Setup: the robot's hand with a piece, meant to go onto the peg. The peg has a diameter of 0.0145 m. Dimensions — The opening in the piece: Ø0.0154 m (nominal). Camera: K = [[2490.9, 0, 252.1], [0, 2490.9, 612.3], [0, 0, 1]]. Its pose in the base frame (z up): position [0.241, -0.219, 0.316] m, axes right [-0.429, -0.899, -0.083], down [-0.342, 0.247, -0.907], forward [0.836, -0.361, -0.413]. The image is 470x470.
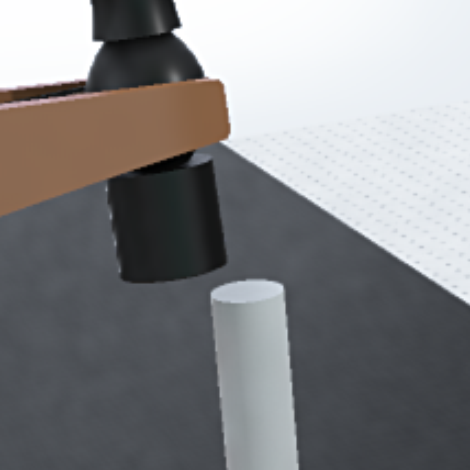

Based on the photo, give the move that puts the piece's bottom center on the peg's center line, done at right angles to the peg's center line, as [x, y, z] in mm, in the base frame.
[1.8, -15.7, 0.0]
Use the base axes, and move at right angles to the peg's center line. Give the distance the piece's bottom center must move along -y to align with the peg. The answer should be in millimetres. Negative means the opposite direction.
15.7
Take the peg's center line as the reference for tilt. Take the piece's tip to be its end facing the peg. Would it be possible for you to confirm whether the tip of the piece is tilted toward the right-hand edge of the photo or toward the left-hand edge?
It is tilted toward the right-hand edge.
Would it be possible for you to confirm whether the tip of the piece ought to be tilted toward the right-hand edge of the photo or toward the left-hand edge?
It ought to be tilted toward the left-hand edge.
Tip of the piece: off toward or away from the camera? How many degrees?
Toward, 6°
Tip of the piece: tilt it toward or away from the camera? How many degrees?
Away, 6°
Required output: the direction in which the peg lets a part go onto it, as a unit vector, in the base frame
[0.00, 0.00, -1.00]
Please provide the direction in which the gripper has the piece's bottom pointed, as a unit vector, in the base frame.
[-0.12, -0.01, -0.99]
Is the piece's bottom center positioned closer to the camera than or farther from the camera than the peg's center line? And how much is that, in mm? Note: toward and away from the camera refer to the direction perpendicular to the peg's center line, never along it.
7.8 mm closer
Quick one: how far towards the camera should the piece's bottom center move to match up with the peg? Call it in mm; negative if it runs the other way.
-7.8
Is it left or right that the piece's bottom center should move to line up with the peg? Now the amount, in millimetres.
13.7 mm right
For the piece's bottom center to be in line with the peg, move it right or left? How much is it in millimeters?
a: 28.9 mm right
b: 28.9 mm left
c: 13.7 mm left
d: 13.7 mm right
d
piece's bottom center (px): (174, 270)
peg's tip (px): (247, 291)
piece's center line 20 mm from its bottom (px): (157, 166)
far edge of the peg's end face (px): (245, 280)
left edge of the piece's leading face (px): (120, 278)
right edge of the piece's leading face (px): (227, 262)
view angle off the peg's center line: 73 degrees
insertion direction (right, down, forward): [0.08, 0.91, 0.41]
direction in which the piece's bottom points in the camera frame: [0.14, 0.94, 0.32]
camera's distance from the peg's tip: 49.2 cm
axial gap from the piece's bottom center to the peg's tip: 7.9 mm
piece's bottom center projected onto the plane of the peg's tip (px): (178, 309)
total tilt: 7 degrees
